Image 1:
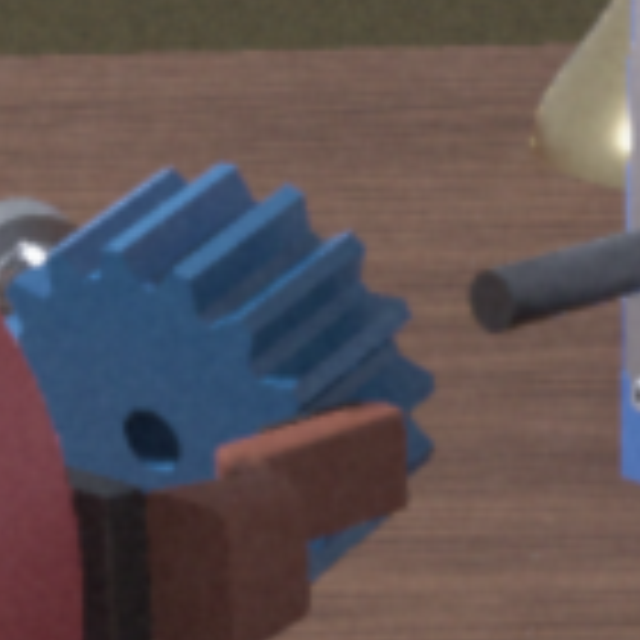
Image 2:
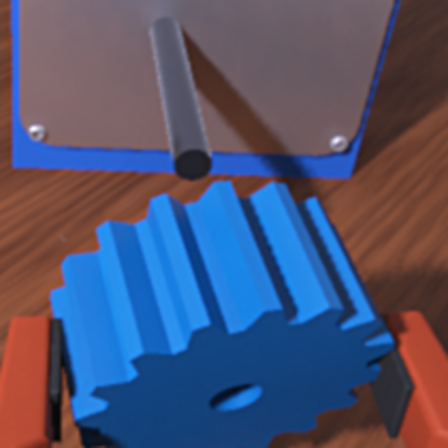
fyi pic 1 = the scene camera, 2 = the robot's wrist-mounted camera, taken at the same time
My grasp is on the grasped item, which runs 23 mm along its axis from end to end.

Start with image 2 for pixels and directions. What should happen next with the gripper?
Swing the grasped item's tail end 7 degrees left and 16 degrees towards the camera, pivoting on its leading end. Shift the grasped item 3.8 mm right and 1.1 mm away from the camera. Then push it straight on.
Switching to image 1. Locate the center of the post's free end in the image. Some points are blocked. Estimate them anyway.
(491, 302)
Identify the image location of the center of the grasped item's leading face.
(264, 352)
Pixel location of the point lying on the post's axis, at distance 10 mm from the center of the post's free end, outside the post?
(433, 318)
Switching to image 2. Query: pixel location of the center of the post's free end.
(193, 165)
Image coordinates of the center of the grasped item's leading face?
(194, 276)
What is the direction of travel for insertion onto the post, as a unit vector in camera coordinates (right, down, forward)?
[-0.01, -0.56, 0.83]
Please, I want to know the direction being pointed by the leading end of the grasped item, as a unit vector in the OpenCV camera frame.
[-0.19, -0.73, 0.66]
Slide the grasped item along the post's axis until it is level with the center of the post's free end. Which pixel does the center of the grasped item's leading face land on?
(174, 164)
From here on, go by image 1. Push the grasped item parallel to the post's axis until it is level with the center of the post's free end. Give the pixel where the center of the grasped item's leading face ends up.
(469, 295)
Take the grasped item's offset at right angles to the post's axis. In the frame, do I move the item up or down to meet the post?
down
